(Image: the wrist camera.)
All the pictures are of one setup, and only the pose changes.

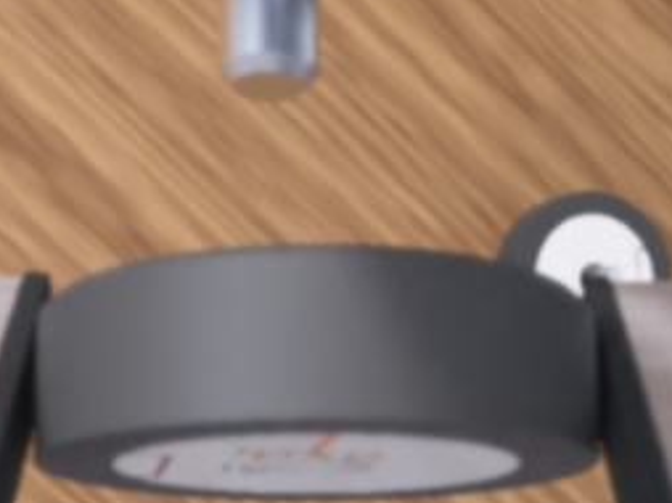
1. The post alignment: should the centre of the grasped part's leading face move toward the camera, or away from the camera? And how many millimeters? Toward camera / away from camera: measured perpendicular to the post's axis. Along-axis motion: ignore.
Away, 0.4 mm
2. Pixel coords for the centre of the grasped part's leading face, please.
x=315, y=317

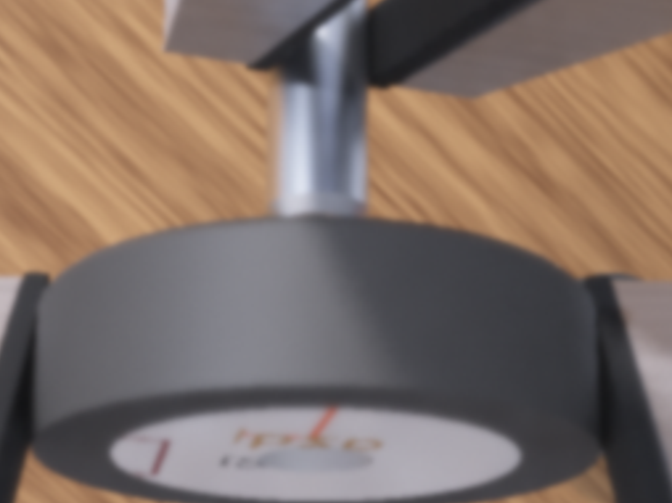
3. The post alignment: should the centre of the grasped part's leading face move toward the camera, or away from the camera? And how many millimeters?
0.0 mm
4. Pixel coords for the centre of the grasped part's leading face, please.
x=316, y=312

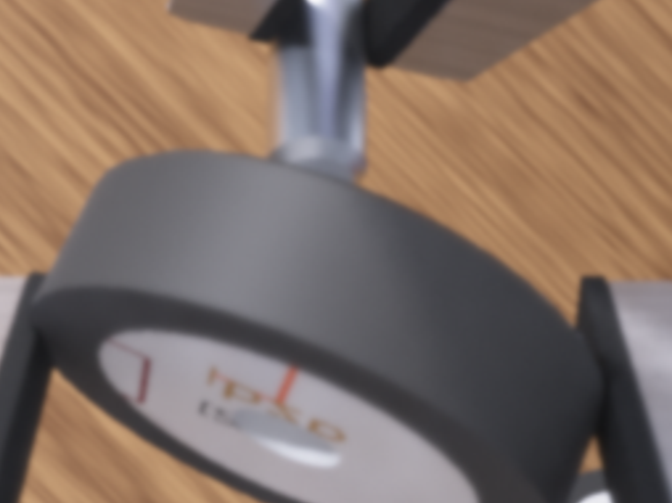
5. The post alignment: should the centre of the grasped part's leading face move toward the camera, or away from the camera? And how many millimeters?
Toward, 1.4 mm
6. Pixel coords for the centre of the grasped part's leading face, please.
x=344, y=305

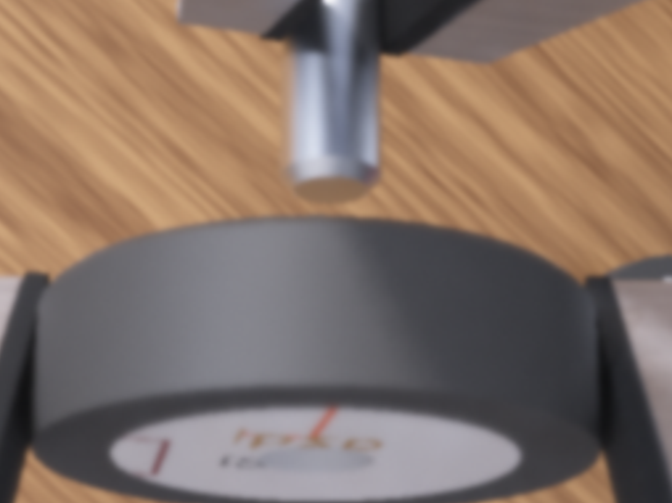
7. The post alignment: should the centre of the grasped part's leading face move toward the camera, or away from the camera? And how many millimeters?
Away, 1.6 mm
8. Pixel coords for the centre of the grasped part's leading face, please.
x=316, y=312

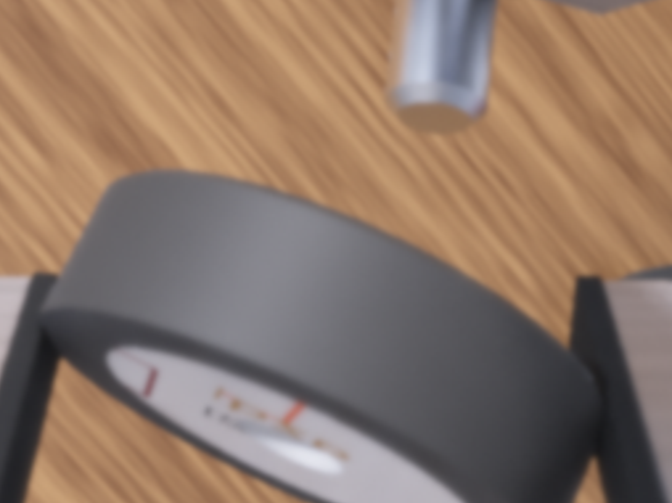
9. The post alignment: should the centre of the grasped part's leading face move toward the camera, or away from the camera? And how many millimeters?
Toward, 1.3 mm
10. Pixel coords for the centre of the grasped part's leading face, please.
x=352, y=312

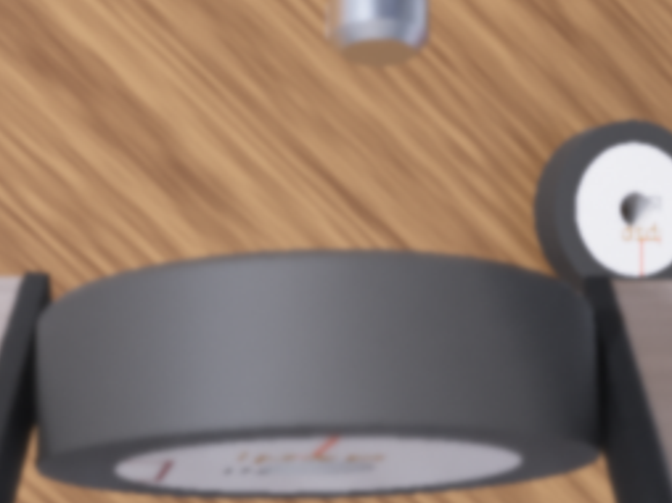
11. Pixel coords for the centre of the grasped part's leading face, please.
x=314, y=318

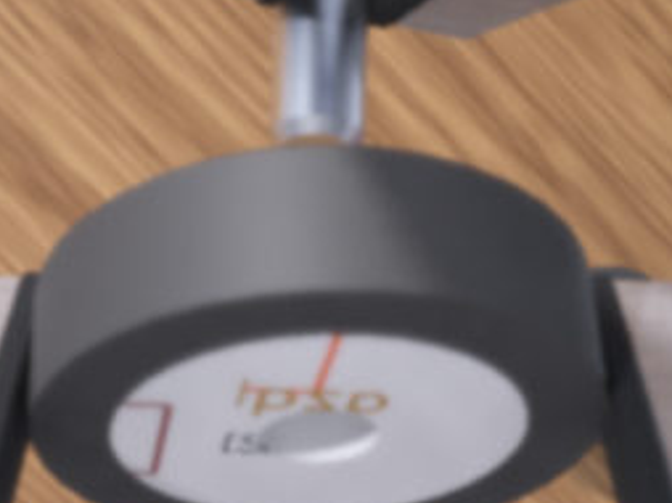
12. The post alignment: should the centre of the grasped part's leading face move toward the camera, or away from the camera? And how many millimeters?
Away, 7.0 mm
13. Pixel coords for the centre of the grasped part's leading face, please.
x=312, y=300

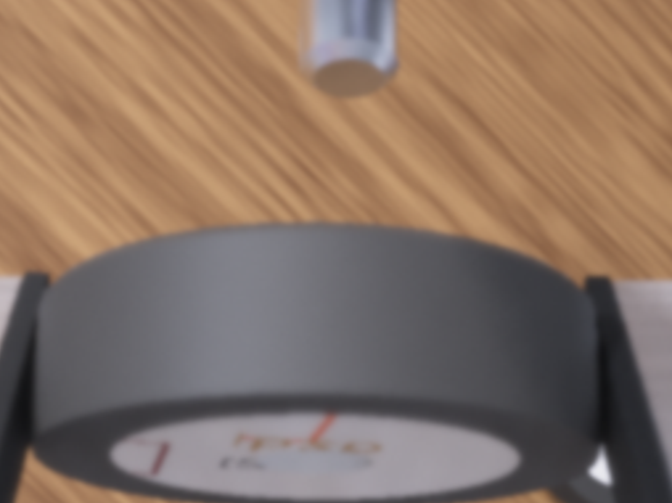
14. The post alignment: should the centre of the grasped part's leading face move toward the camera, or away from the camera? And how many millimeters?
Toward, 0.3 mm
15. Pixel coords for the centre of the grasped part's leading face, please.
x=316, y=314
